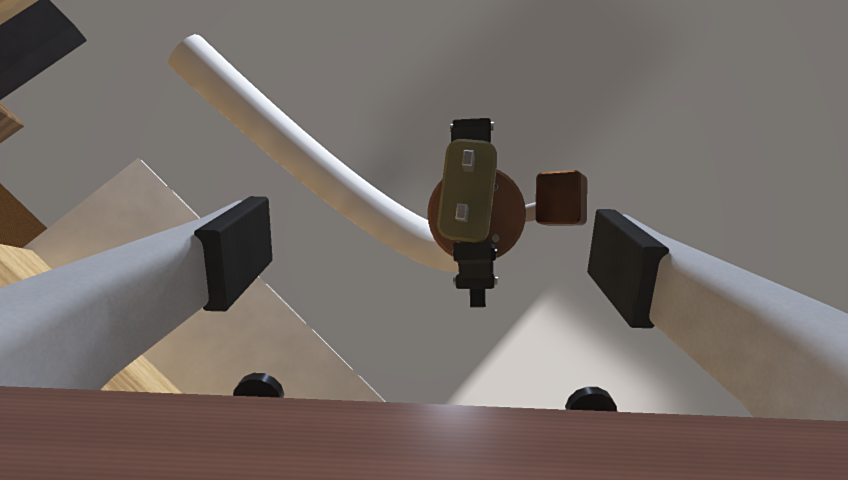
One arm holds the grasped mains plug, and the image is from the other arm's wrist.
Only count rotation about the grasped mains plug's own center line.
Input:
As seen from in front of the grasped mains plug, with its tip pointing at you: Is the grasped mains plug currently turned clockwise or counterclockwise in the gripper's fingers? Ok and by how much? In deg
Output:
8° clockwise
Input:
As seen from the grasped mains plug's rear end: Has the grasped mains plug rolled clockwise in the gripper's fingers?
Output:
No
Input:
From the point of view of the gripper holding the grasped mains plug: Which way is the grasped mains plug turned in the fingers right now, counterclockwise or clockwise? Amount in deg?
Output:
8° counterclockwise
